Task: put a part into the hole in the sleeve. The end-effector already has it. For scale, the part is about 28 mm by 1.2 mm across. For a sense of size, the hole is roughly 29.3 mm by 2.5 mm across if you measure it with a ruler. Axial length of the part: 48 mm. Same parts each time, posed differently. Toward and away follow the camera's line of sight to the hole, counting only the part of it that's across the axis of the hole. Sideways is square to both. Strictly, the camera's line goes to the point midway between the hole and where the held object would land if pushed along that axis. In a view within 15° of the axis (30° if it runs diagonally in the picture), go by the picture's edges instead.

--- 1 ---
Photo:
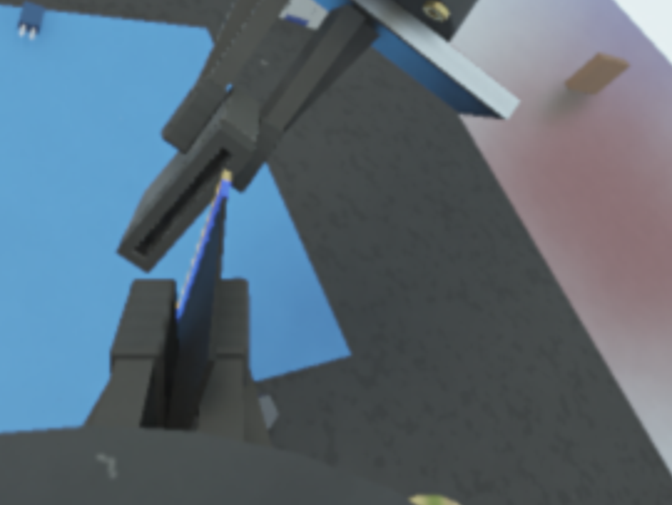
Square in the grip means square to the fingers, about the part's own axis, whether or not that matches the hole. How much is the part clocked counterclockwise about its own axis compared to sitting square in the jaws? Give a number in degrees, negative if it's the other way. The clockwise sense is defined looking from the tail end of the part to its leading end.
-18
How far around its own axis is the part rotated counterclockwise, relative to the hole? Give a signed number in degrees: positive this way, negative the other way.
20
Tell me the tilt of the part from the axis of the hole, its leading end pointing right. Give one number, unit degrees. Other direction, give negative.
-3
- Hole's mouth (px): (181, 205)
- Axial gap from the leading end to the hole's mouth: 13 mm

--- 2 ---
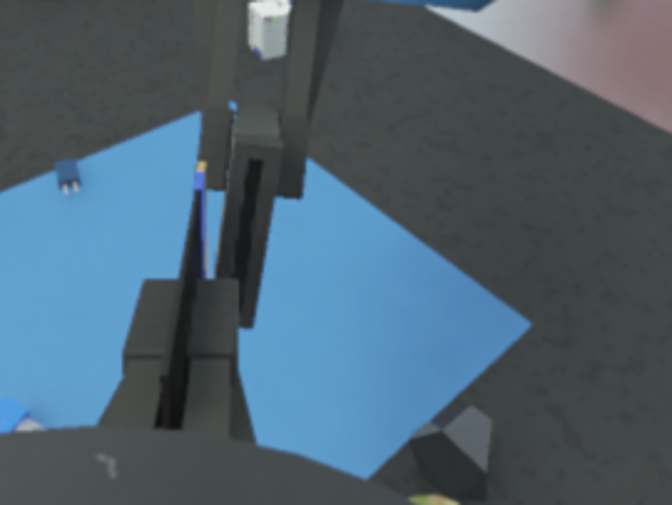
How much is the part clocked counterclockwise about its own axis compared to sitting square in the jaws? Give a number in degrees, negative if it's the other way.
0
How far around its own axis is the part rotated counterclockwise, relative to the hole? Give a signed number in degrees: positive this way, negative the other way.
8
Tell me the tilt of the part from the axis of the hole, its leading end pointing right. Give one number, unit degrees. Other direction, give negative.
0
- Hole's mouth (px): (244, 240)
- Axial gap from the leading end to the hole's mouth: 1 mm

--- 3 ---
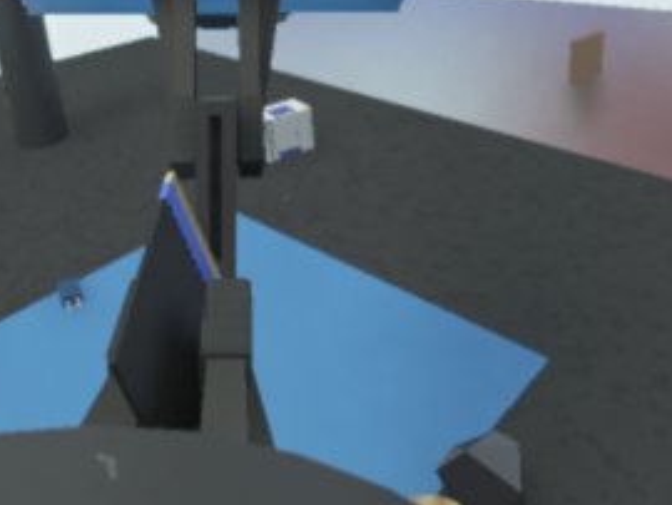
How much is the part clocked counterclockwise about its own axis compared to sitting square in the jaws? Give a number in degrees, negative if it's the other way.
22
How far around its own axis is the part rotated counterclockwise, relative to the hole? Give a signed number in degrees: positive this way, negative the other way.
22
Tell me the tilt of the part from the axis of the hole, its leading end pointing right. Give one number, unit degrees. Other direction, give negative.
1
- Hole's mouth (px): (216, 190)
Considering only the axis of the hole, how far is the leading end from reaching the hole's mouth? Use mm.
Can't tell exactly from nearly end-on: roughly 9 to 23 mm. A side view would settle it.

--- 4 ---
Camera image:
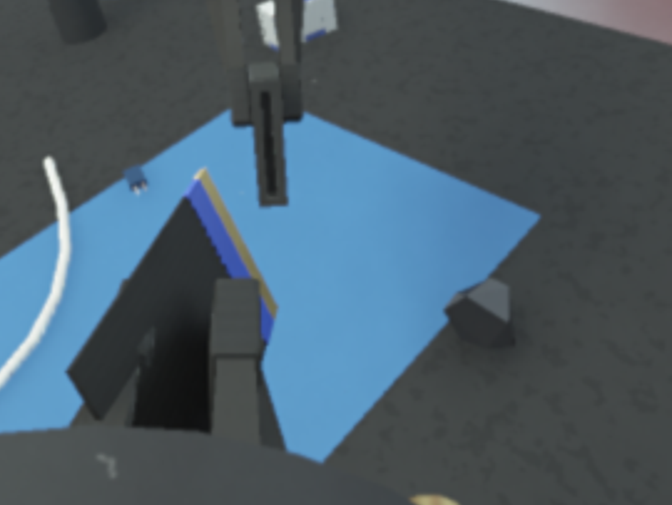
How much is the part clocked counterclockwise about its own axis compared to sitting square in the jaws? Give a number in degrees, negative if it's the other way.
27
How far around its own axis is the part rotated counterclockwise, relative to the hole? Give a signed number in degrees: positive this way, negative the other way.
22
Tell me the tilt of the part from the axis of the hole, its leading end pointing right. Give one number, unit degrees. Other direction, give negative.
12
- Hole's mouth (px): (269, 145)
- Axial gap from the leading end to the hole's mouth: 61 mm

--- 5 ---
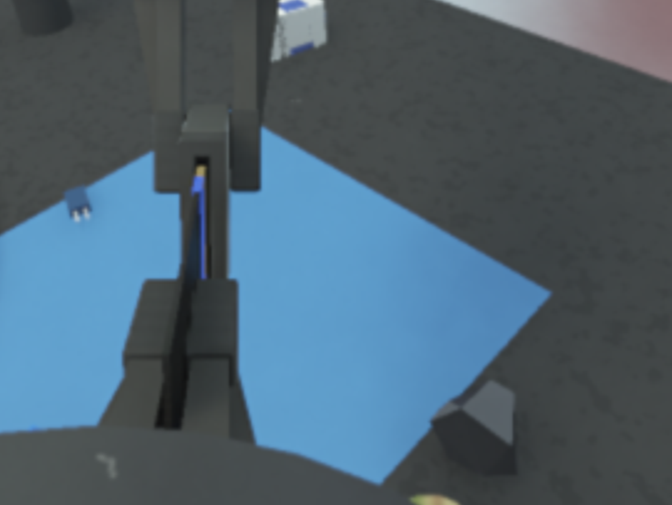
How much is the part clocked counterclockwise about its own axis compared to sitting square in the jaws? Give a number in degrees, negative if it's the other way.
0
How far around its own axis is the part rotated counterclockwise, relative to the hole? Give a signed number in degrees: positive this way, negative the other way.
0
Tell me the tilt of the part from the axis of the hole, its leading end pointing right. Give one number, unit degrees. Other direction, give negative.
0
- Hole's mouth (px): (203, 236)
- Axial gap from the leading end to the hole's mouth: 3 mm

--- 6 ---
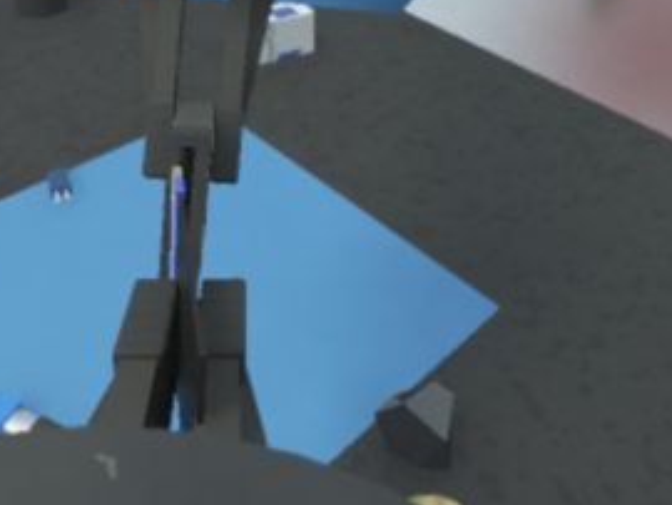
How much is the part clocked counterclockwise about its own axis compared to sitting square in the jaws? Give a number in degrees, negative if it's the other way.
-3
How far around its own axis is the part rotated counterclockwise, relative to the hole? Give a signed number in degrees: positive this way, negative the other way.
3
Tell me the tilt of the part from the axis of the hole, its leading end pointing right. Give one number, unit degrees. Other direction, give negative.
-9
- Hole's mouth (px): (183, 218)
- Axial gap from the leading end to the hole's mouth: 17 mm

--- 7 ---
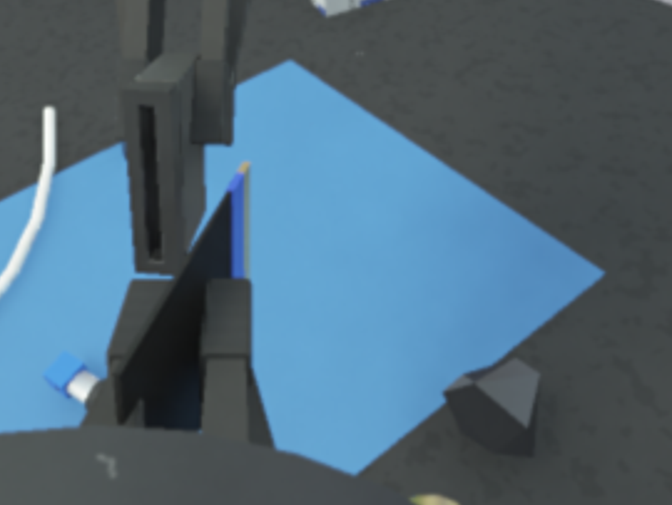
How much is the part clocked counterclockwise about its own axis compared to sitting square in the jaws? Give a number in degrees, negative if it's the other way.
0
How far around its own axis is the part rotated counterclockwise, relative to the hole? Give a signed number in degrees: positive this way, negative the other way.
0
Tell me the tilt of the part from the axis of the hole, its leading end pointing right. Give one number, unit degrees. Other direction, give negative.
5
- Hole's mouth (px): (151, 187)
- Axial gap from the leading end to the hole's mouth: 2 mm

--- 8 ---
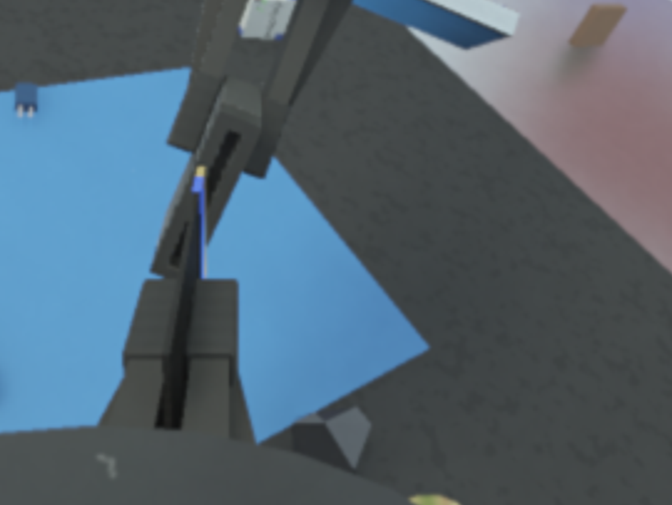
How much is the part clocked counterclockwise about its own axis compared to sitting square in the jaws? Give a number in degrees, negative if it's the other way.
0
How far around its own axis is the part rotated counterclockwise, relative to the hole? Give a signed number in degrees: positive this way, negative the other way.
23
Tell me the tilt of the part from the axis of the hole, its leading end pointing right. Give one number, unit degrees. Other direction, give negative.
0
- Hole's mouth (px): (203, 203)
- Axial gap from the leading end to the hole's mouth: 8 mm
